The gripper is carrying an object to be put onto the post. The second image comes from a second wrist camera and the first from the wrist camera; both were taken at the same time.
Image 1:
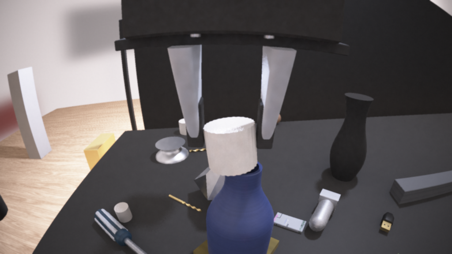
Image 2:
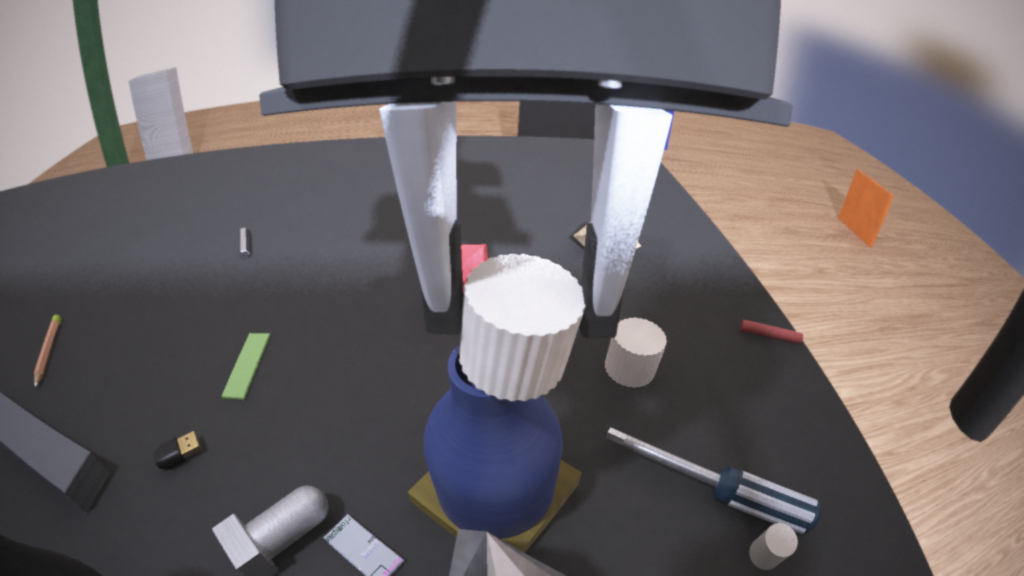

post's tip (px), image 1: (243, 165)
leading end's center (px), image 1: (233, 163)
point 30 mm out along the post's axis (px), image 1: (246, 123)
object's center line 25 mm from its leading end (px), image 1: (229, 128)
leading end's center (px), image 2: (512, 357)
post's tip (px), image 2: (488, 362)
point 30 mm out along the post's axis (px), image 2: (485, 289)
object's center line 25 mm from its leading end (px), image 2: (524, 297)
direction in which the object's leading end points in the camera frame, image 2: [-0.13, 0.75, 0.65]
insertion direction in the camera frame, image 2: [0.00, 0.76, 0.65]
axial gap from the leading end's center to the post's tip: 2 mm
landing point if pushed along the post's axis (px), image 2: (512, 362)
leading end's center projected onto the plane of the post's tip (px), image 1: (233, 165)
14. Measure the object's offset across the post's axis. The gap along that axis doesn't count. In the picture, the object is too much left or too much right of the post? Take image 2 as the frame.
Too much right
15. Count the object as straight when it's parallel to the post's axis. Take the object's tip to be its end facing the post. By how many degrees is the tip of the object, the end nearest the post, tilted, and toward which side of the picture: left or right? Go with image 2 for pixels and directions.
7.2° to the left
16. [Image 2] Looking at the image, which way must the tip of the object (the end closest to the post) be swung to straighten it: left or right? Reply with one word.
right
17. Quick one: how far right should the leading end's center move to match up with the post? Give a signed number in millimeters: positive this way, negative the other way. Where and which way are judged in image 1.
7
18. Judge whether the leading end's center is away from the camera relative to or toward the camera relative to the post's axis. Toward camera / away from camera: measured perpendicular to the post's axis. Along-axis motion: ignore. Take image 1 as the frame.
toward
